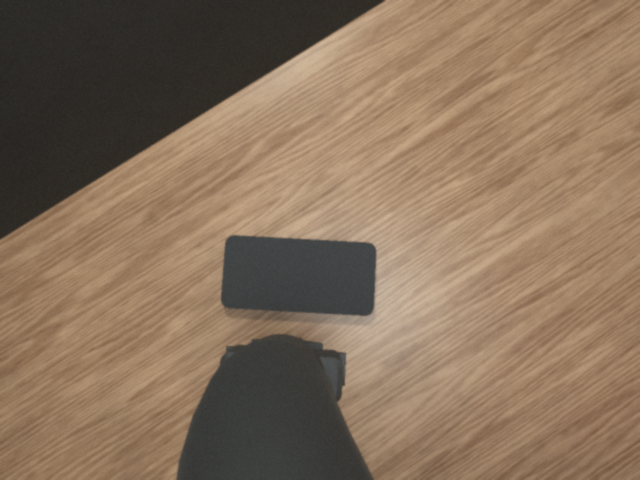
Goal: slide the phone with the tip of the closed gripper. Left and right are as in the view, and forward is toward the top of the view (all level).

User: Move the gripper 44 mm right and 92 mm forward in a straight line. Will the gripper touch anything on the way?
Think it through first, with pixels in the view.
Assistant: Path of the gripper's tip: (293, 346) to (338, 250)
Height above the table: 4 mm to 4 mm
After 27 mm, a finger hits the phone at (298, 311).
Answer: Yes
